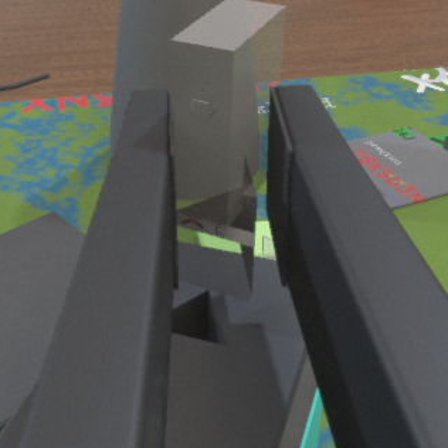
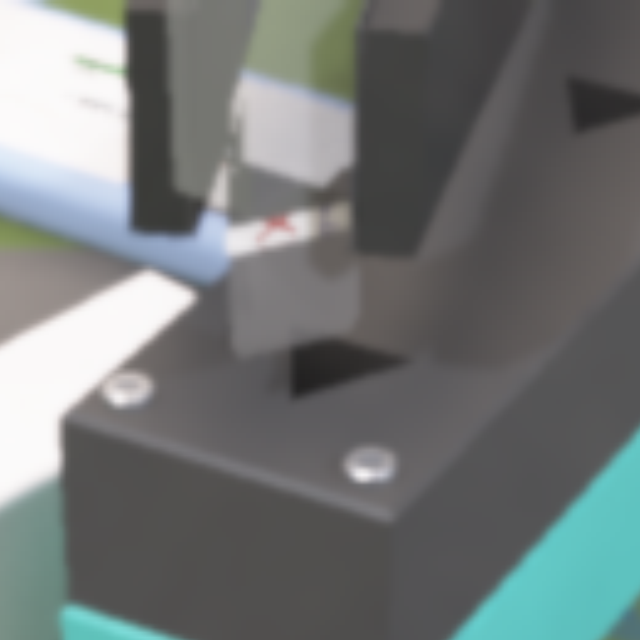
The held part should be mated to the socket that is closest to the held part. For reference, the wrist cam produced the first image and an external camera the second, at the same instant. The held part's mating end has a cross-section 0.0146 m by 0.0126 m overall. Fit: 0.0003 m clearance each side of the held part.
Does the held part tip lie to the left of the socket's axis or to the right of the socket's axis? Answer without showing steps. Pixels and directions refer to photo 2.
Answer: left
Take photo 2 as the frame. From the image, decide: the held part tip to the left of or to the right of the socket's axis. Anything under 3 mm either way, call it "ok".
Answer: left
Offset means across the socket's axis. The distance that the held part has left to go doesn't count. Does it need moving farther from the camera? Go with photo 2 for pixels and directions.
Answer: Yes.
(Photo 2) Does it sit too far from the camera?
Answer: No.
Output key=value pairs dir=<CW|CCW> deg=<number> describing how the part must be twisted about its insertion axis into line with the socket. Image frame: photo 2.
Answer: dir=CCW deg=7
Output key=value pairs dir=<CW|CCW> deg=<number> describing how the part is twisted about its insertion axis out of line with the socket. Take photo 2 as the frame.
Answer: dir=CW deg=7
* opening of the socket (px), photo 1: (193, 319)
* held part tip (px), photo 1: (221, 279)
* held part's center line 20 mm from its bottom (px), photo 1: (225, 182)
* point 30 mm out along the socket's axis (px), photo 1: (193, 172)
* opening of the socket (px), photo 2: (333, 361)
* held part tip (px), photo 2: (279, 328)
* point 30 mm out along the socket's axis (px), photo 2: (336, 91)
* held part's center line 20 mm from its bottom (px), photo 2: (276, 146)
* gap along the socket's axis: 5.7 mm
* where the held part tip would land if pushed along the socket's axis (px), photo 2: (279, 377)
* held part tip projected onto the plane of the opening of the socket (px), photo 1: (220, 304)
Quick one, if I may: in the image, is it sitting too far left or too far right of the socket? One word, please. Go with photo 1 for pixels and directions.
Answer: right
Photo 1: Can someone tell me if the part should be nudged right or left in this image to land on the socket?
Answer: It should be nudged left.
